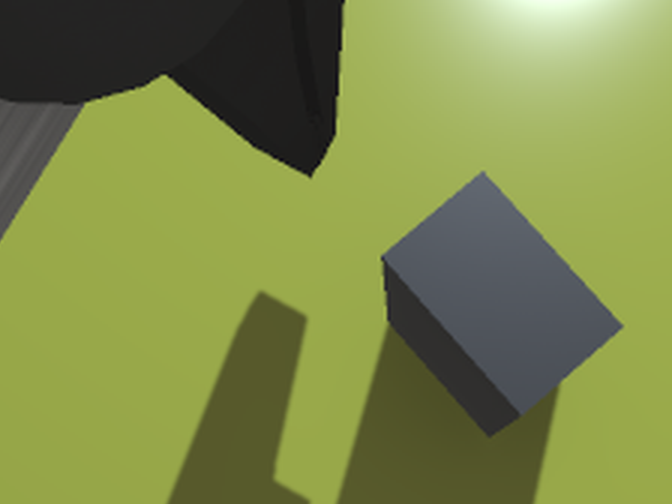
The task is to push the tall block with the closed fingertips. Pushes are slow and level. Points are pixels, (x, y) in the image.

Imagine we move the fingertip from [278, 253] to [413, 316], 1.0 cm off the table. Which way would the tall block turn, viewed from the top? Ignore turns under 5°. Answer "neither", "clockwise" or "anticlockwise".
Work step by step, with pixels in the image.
In the image, it goes mostly right.
The center of mass is at [486, 324]. Projected to the push's height, it's at [477, 341].
The push's line passes through the center of mass.
Pushing right, through the center of mass, slides it with almost no turn.
Answer: neither
